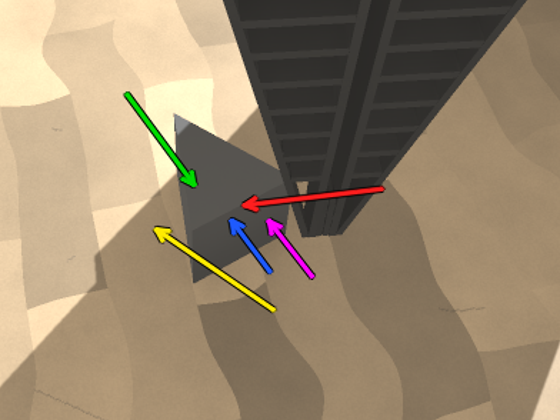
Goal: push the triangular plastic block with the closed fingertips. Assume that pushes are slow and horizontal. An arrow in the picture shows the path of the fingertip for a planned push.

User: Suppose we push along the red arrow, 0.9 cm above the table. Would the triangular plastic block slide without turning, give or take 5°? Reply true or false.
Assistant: false
